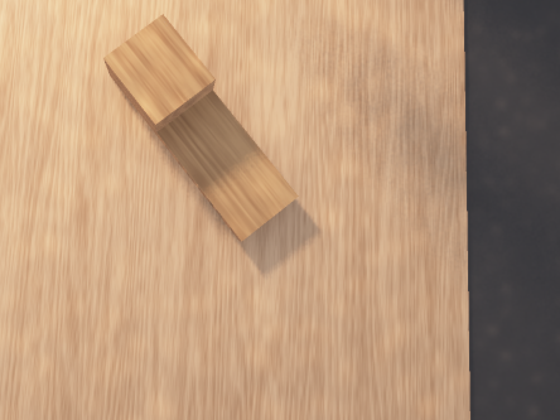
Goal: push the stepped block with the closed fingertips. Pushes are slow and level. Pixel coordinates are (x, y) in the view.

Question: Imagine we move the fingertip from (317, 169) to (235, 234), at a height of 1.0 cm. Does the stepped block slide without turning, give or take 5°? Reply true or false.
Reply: false
